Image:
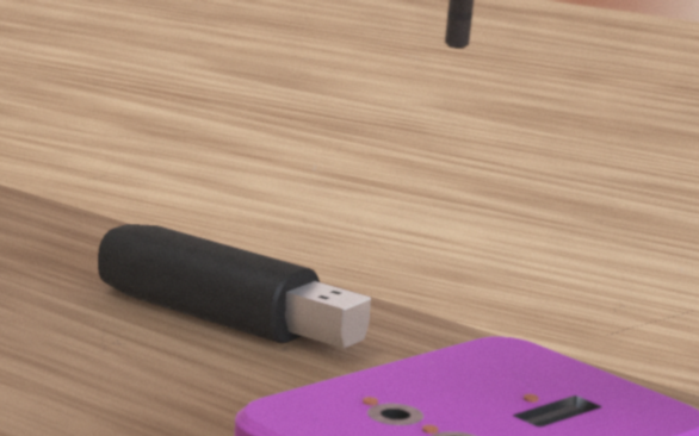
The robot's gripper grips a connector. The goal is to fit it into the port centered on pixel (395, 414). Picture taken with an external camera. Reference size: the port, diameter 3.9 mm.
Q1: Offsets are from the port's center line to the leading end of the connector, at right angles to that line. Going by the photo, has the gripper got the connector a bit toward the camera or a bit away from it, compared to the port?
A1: A bit away from the camera, 42 mm.

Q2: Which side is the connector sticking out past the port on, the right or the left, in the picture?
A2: right
